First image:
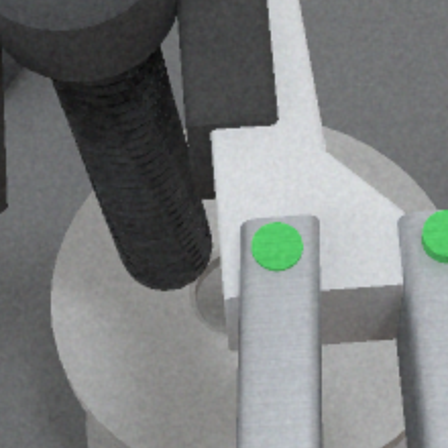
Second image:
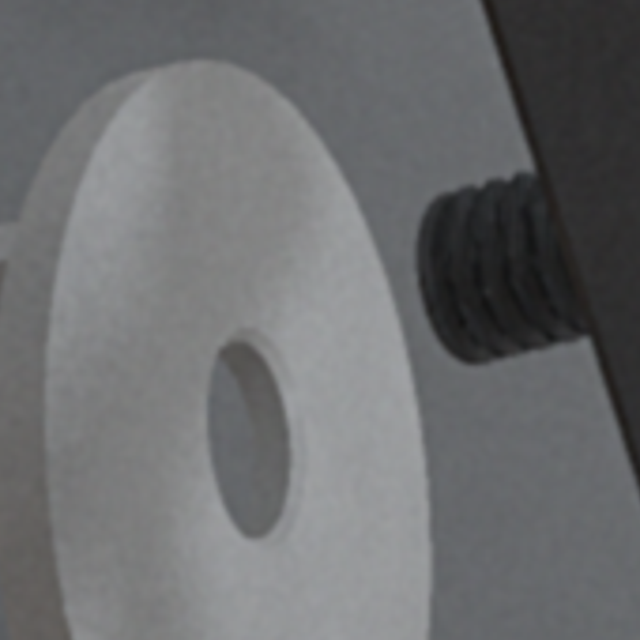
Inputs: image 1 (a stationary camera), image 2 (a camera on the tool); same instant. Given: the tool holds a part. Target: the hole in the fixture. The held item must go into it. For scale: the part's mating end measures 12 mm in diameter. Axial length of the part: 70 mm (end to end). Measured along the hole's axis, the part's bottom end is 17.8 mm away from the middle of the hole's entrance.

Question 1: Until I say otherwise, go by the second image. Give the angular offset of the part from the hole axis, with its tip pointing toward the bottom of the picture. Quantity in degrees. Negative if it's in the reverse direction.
1

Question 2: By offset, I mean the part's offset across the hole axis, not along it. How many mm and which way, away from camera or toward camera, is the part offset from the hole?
6.3 mm toward the camera.

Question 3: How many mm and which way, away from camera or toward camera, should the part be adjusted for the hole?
6.3 mm away from the camera.

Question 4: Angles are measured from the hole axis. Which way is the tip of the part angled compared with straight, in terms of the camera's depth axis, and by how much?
Away from the camera, 6°

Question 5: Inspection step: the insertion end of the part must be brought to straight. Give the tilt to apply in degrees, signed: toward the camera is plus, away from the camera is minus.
6°
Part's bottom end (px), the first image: [167, 249]
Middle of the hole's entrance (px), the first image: [243, 290]
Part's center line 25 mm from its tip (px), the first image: [138, 161]
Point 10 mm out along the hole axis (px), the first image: [240, 255]
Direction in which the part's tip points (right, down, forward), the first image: [0.02, 0.31, 0.95]
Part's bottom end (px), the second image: [456, 279]
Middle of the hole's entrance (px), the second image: [258, 436]
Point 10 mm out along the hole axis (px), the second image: [397, 405]
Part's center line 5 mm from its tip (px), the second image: [525, 262]
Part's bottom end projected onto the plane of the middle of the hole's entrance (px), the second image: [202, 336]
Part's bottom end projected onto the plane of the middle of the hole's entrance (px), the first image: [176, 312]

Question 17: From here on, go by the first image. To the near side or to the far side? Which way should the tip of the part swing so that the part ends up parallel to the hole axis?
Near side

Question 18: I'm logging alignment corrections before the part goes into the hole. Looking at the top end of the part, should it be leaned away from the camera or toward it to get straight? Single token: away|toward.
away
